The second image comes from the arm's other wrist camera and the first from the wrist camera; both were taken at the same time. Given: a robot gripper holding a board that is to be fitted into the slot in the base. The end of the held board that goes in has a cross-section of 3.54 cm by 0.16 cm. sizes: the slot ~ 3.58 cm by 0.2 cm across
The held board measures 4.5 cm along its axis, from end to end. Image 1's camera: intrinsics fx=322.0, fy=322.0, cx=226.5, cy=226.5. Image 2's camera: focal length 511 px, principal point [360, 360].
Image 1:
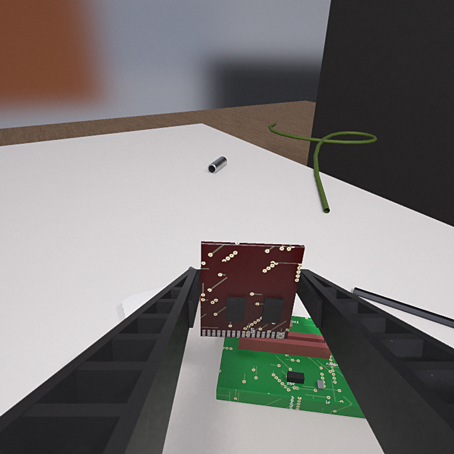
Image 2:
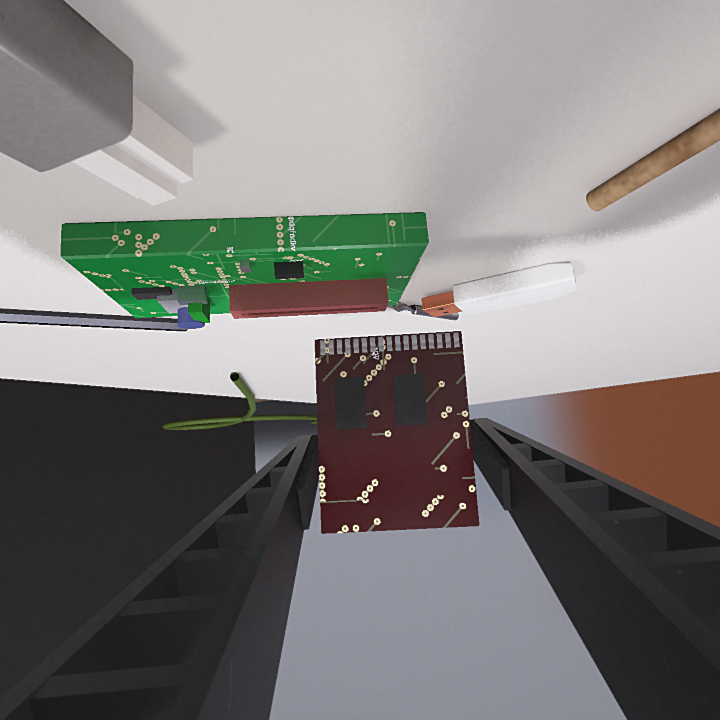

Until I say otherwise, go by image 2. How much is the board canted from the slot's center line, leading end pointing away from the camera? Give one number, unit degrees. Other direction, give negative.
0
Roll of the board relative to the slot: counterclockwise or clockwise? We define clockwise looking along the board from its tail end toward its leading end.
Counterclockwise
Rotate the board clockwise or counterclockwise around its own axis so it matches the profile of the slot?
Clockwise
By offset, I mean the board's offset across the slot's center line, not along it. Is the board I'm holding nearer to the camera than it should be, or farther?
It's nearer than it should be.
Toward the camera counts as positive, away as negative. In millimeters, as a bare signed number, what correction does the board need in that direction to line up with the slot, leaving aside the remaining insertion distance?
-10
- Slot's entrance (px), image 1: [284, 337]
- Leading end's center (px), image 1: [243, 336]
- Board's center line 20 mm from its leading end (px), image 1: [247, 299]
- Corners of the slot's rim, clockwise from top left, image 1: [245, 331], [324, 339], [325, 343], [244, 334]
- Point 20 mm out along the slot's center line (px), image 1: [289, 303]
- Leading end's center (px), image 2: [387, 335]
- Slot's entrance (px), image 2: [310, 311]
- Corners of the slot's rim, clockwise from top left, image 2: [241, 313], [377, 306], [376, 309], [242, 315]
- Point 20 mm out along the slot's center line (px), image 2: [315, 385]
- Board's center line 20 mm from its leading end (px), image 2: [392, 418]
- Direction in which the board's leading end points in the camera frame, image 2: [-0.05, -0.98, 0.19]
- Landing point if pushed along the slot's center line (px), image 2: [383, 293]
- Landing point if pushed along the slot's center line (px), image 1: [242, 353]
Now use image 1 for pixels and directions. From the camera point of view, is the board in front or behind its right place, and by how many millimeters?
In front, 13 mm
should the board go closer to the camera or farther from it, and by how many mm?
farther from the camera, 13 mm
